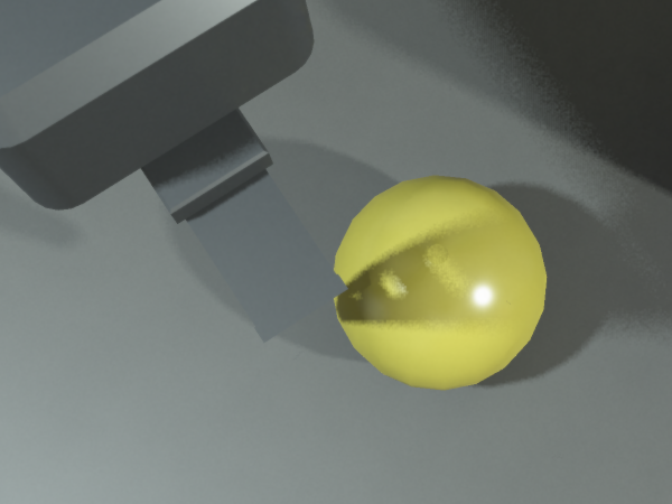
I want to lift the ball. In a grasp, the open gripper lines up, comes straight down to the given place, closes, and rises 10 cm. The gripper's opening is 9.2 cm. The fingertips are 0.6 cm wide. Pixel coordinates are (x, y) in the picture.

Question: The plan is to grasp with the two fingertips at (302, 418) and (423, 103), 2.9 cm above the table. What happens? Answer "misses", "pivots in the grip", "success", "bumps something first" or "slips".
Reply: slips
